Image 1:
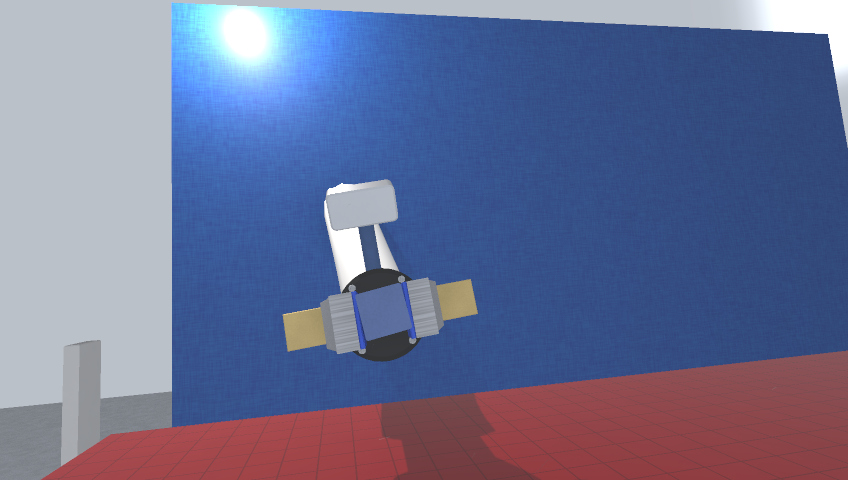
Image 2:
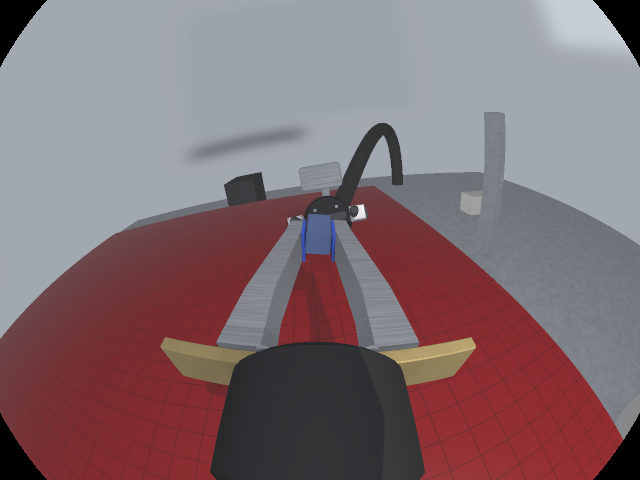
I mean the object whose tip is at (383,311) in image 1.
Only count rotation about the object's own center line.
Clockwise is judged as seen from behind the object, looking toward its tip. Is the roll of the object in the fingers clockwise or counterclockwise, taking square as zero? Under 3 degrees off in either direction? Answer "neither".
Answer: Clockwise

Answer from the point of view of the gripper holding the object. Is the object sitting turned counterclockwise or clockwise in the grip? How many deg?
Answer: 5 degrees clockwise

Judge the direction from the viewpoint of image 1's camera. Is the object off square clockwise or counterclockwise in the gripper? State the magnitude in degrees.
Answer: 5 degrees counterclockwise

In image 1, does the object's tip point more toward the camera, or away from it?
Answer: Toward
